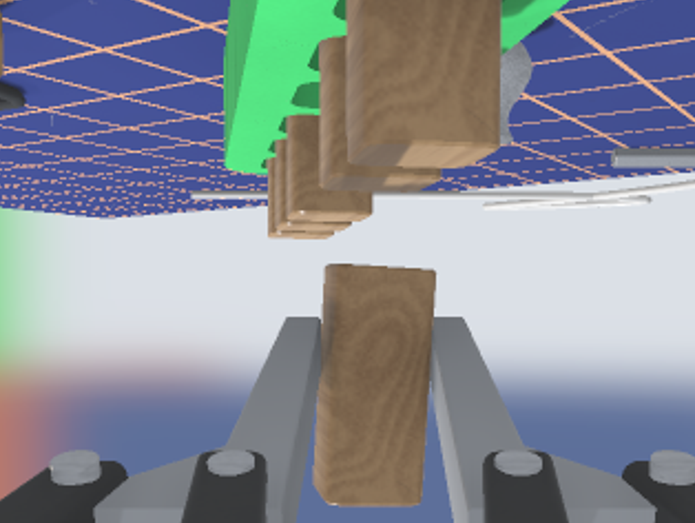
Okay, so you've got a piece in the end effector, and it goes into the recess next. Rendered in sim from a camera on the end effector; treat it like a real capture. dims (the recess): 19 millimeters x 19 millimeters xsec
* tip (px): [379, 266]
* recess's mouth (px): [349, 97]
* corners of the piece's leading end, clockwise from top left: [325, 264], [342, 263], [437, 269], [411, 270]
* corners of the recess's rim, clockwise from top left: [300, 80], [417, 86], [392, 111], [288, 107]
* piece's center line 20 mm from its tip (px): [371, 392]
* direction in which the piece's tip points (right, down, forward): [0.06, -1.00, -0.08]
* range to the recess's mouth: 15.6 cm
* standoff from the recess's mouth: 29.3 mm
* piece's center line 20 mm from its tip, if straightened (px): [379, 392]
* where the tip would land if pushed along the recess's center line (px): [379, 79]

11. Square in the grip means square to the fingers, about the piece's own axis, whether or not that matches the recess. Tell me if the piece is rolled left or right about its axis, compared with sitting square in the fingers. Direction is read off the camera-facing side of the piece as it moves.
right

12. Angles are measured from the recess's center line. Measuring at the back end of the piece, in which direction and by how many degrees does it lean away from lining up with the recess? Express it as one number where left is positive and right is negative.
+3°

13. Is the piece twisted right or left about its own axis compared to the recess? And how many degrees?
2° right

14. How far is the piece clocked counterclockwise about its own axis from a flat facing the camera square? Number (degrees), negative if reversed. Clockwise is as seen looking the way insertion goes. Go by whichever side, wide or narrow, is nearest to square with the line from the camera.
-13

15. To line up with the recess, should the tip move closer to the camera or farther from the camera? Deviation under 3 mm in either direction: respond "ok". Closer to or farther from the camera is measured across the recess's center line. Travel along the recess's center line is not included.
farther

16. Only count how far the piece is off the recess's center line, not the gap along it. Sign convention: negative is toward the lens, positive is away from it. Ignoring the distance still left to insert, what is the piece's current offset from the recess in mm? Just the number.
-11.9
